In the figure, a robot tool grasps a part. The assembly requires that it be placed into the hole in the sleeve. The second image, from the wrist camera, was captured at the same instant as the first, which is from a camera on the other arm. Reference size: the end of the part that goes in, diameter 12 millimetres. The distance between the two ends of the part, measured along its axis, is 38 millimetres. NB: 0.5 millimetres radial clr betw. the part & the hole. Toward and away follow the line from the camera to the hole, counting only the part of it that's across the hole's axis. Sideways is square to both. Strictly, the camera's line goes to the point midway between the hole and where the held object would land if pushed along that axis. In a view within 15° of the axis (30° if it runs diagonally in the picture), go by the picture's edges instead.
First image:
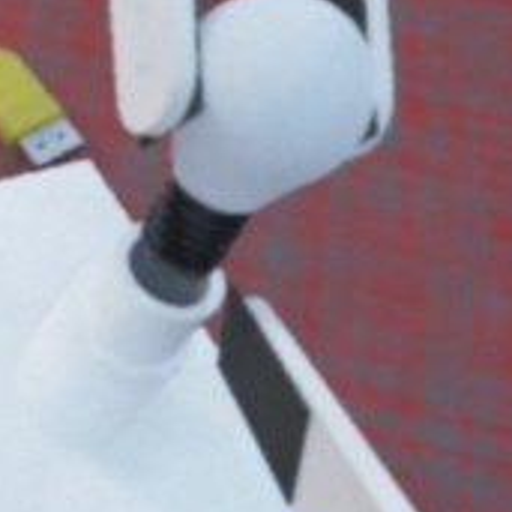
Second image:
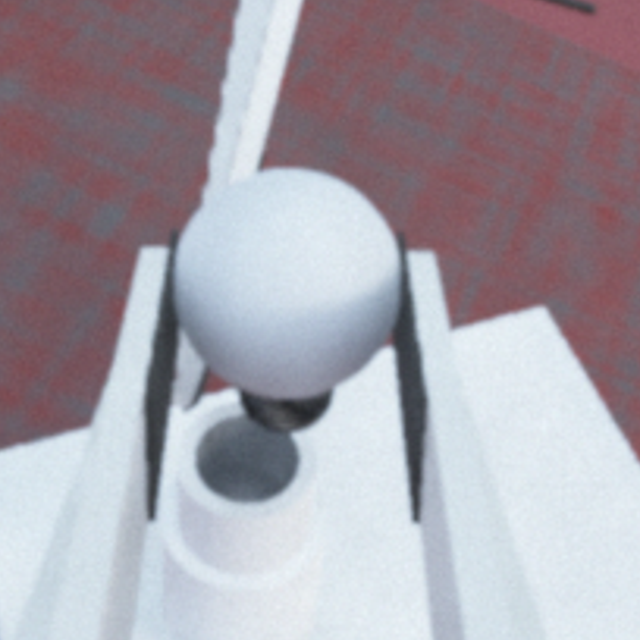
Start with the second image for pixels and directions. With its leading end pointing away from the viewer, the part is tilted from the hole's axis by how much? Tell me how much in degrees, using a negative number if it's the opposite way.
12
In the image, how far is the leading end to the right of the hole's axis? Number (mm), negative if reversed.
4
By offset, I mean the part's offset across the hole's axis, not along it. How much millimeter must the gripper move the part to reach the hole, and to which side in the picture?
4 mm to the left
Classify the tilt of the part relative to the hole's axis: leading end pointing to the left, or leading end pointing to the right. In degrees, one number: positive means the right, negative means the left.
2
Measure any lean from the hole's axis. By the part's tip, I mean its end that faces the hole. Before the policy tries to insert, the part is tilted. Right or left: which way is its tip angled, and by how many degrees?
Right, 2 degrees
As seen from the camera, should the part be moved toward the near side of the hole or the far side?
near
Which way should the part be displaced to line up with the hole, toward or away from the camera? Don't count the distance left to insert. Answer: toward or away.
toward
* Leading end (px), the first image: (178, 249)
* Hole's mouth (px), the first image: (169, 269)
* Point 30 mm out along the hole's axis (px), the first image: (275, 135)
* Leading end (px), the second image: (285, 390)
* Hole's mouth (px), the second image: (247, 458)
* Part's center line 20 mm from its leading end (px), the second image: (287, 311)
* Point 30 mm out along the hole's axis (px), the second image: (255, 300)
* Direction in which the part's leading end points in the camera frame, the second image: [-0.03, 0.53, 0.85]
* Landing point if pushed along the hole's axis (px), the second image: (282, 436)
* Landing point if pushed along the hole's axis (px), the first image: (148, 287)
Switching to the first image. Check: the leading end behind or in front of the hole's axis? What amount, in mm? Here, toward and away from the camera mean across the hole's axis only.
In front, 5 mm
